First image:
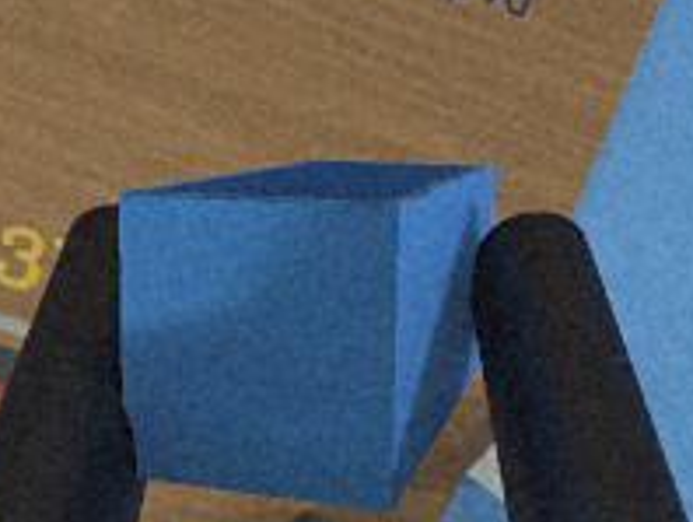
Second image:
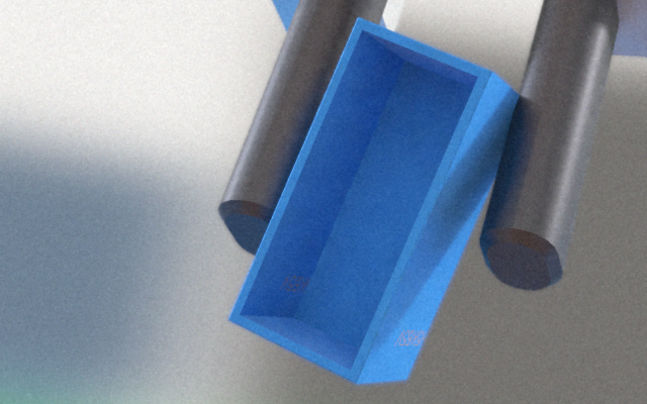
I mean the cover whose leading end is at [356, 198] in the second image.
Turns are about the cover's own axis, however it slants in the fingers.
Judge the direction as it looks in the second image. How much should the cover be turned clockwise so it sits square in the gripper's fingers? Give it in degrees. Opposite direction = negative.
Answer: -17
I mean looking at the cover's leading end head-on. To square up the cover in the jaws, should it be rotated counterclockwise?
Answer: Yes
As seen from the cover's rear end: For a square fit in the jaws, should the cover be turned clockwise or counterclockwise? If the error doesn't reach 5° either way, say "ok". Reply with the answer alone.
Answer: Clockwise
